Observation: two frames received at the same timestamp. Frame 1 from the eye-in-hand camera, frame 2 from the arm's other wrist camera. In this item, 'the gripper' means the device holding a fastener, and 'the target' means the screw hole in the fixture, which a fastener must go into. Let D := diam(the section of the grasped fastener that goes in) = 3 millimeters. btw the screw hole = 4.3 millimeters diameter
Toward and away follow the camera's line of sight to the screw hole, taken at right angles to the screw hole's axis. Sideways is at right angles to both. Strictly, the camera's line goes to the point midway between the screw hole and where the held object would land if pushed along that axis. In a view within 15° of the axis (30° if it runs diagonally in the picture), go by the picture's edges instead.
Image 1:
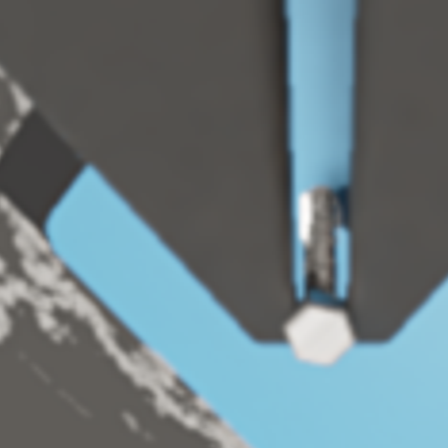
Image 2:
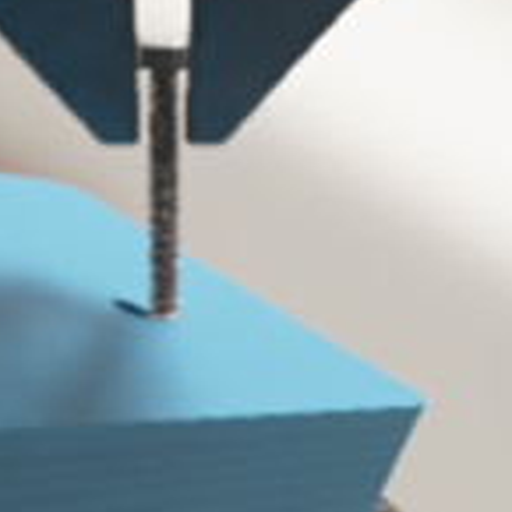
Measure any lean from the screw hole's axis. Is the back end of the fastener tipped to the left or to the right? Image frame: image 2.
left
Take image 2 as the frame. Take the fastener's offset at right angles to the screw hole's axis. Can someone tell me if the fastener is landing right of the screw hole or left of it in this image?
It's landing right of it.
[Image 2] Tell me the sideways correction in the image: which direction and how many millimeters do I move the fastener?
Left, 2.6 mm
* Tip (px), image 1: [320, 200]
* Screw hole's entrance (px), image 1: [351, 209]
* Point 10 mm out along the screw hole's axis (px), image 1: [307, 260]
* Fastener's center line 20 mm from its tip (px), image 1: [320, 313]
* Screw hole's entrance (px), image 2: [134, 309]
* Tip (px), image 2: [163, 315]
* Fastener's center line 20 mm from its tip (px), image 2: [163, 83]
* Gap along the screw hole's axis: 0.6 mm
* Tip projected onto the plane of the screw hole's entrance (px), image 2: [160, 321]
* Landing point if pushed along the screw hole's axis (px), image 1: [323, 197]
